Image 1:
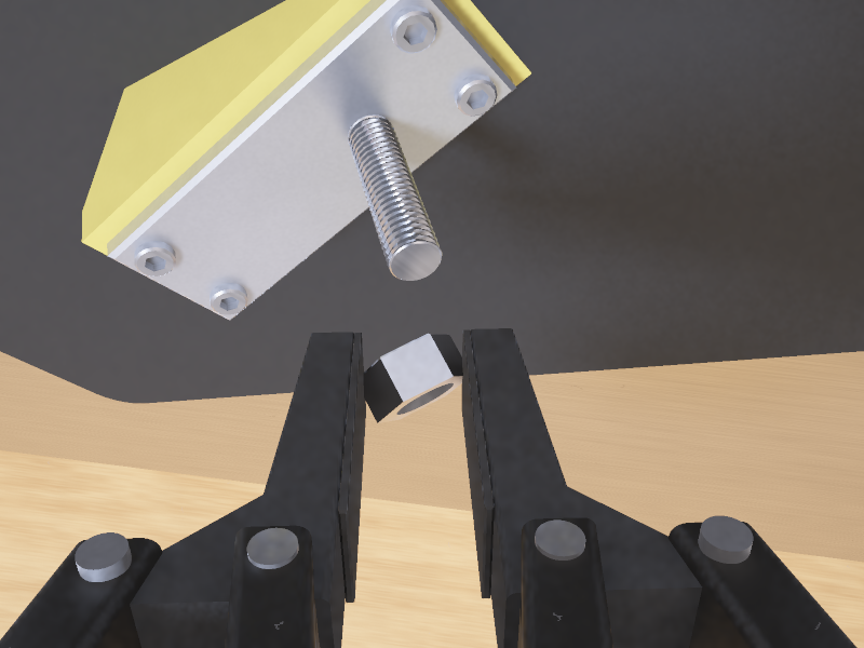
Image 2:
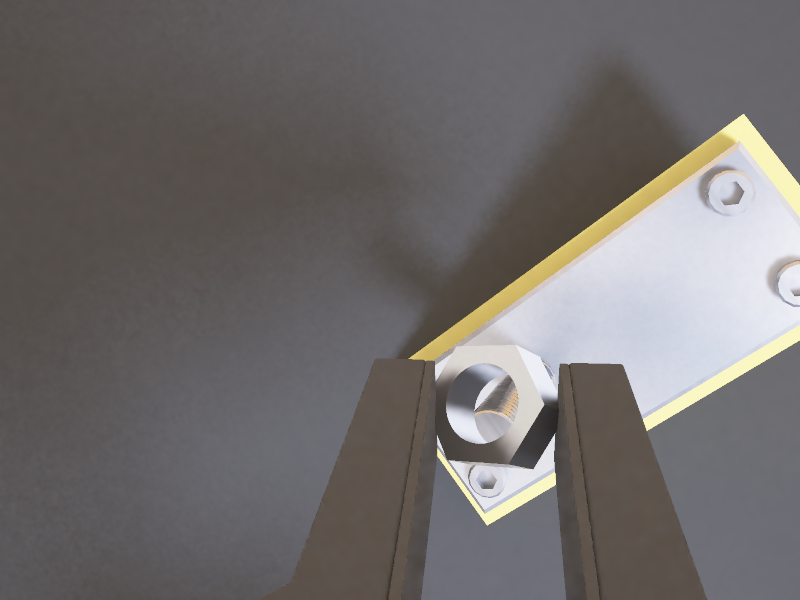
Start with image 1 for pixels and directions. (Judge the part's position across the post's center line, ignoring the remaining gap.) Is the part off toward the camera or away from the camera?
away from the camera
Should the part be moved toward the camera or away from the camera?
toward the camera
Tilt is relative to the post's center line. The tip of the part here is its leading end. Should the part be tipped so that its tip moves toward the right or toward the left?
Its tip should move toward the right.
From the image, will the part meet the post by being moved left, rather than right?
No
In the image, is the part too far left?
Yes
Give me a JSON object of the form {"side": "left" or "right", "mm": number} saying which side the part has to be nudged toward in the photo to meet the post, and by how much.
{"side": "right", "mm": 6}
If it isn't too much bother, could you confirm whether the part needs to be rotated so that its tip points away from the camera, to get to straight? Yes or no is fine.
Yes
